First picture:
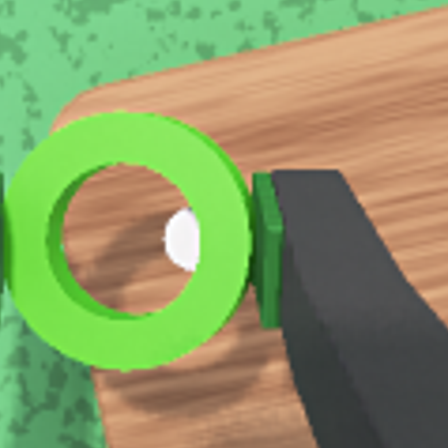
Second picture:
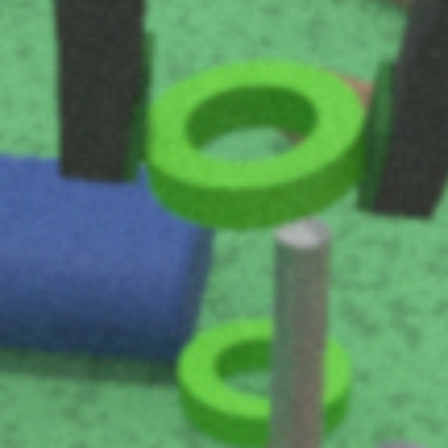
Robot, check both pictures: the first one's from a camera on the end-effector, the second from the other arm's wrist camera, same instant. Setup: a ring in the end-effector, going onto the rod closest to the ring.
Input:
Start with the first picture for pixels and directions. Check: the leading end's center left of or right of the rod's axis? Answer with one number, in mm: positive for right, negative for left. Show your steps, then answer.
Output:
Leading end at [135, 238], rod at [196, 238]
Gap along the axis ≈ 7.8 mm
Pushed straight on, it lands at [143, 239]
Its miss has a component of 53.0 px left
Scale that way ≈ 10.38 px/mm
Offset = 53.0 / 10.38 = 5.1 mm
Final answer: -5.1

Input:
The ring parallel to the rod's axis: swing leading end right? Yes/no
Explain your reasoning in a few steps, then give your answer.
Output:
Leading end at [135, 238]
10 mm back along its center line: [110, 244]
If it were straight, that would be at [125, 236]
The difference has a component of 14.5 px left
At about 11.53 px/mm, that's 14.5 / 11.53 = 1.3 mm
Its rear end leans asin(1.3 / 10) = 7° that way, so its leading end points right
Final answer: no

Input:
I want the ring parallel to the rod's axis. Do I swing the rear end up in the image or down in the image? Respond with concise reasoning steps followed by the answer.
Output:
Leading end at [135, 238]
10 mm back along its center line: [110, 244]
If it were straight, that would be at [125, 236]
The difference has a component of 8.5 px down in the image
At about 11.59 px/mm, that's 8.5 / 11.59 = 0.7 mm
Its rear end leans asin(0.7 / 10) = 4° that way, so its leading end points up in the image
Final answer: up
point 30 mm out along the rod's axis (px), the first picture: [174, 232]
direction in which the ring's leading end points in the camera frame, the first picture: [0.22, -0.09, 0.97]
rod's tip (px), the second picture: [303, 231]
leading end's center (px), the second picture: [256, 166]
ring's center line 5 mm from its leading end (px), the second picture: [251, 127]
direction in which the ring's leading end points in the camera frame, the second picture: [0.08, 0.77, 0.63]
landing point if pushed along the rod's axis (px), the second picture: [255, 230]
